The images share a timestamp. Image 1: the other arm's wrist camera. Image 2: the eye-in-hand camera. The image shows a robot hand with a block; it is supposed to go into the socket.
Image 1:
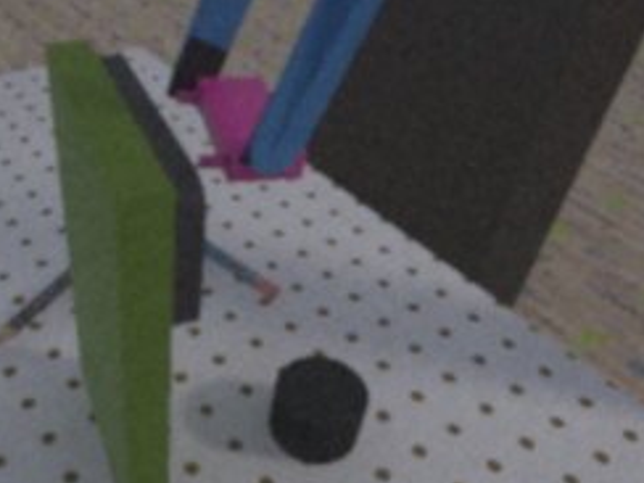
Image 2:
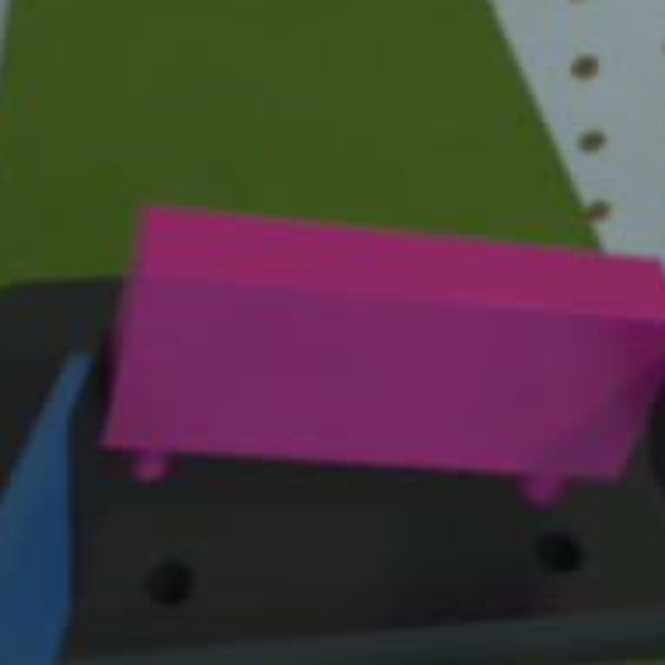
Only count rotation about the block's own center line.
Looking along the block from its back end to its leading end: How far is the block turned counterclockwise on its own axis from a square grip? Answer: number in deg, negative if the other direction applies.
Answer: 4.9

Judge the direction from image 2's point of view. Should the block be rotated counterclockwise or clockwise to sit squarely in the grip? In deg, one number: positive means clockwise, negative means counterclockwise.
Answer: 4.9

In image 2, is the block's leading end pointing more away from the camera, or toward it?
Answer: away

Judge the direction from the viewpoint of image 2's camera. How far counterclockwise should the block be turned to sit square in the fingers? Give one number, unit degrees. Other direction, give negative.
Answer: -4.9

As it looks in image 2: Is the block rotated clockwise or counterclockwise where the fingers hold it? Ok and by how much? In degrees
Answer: counterclockwise, 4.9°
